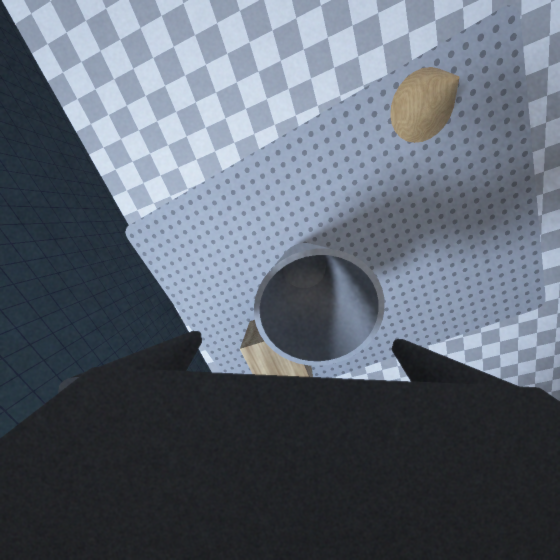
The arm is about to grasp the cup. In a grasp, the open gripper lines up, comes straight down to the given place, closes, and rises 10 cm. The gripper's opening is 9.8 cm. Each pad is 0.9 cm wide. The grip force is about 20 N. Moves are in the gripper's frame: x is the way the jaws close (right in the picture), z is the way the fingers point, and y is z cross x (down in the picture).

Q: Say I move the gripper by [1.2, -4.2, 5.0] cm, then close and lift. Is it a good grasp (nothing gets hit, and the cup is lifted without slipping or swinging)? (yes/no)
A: no

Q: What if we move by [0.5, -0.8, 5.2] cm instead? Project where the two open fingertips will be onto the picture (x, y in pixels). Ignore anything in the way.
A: [235, 288] and [366, 292]

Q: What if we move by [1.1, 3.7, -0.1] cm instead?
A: [226, 394] and [401, 402]

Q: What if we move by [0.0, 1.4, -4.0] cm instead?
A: [158, 437] and [443, 453]

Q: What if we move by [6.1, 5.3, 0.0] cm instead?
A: [311, 417] and [480, 426]
